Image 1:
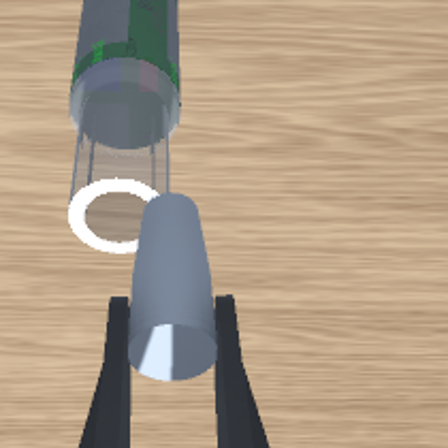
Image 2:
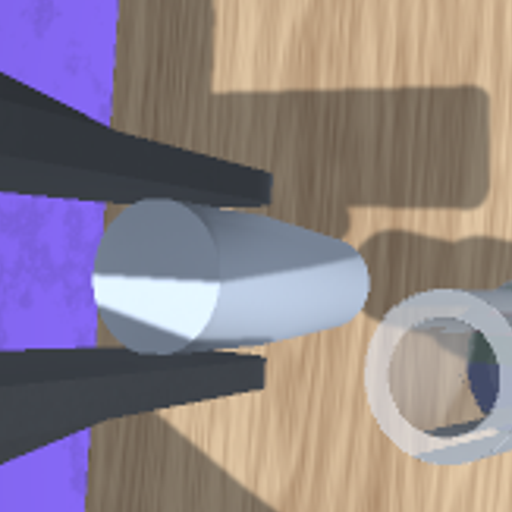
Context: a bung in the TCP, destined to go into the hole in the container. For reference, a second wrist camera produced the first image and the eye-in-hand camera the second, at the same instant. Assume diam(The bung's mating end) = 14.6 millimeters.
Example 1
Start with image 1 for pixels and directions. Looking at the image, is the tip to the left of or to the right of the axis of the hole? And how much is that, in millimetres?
Right, 11 mm

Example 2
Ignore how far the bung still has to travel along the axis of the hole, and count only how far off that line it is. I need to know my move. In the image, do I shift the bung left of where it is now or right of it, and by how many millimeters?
Left of it, 11 mm
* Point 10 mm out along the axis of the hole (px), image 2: [409, 381]
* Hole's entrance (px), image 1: [119, 217]
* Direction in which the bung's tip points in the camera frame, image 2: [0.50, 0.02, 0.87]
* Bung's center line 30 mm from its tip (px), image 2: [188, 278]
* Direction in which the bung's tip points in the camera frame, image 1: [-0.02, -0.69, 0.72]
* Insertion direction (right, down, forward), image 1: [-0.02, -0.69, 0.72]
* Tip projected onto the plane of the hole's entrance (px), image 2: [369, 284]
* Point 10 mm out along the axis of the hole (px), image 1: [117, 249]
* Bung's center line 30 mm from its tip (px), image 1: [172, 327]
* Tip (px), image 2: [329, 283]
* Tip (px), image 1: [170, 213]
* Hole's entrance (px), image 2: [442, 377]
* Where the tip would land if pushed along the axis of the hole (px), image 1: [170, 178]

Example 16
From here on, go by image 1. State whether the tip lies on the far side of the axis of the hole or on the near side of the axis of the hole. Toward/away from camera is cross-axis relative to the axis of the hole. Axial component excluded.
Near side
